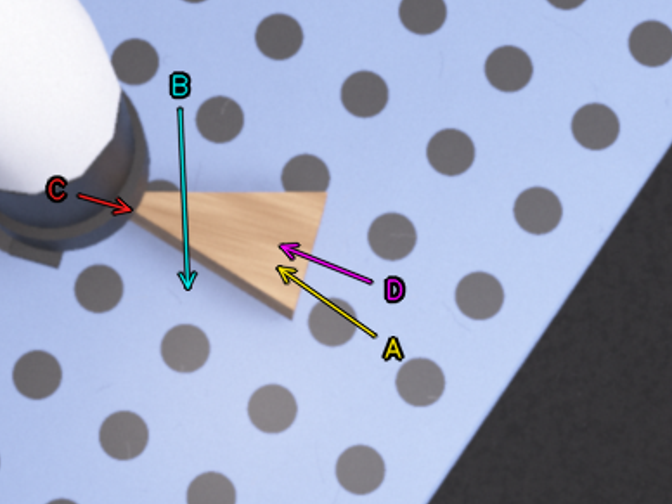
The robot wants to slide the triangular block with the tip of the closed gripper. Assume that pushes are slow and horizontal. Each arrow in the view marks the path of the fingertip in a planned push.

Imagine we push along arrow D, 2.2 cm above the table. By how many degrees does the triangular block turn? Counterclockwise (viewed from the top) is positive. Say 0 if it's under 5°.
0
